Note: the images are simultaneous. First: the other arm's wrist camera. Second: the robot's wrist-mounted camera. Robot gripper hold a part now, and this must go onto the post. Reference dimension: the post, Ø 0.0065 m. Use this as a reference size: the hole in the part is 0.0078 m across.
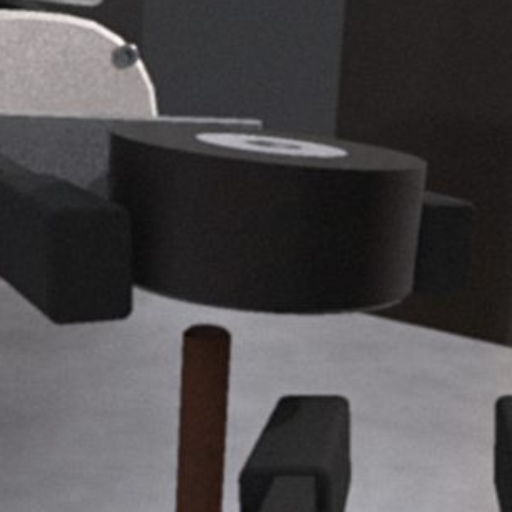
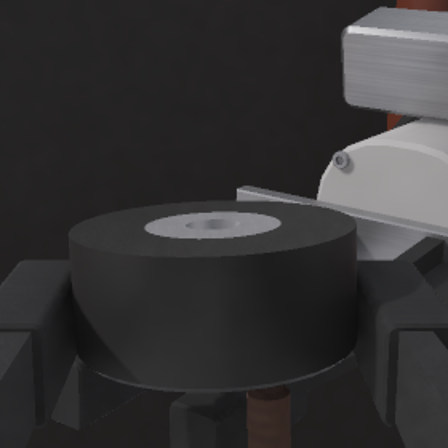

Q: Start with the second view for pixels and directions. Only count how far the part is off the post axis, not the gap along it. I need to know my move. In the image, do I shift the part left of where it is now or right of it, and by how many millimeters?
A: Right of it, 7.5 mm
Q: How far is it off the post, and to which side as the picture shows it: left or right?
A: 7.5 mm to the left
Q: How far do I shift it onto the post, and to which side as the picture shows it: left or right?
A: 7.5 mm to the right
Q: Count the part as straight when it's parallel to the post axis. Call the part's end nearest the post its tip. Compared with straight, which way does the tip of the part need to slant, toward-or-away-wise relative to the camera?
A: Away from the camera
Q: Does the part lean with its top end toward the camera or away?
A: away
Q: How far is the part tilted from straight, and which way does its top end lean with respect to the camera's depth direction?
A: 2 degrees, top end away from the camera
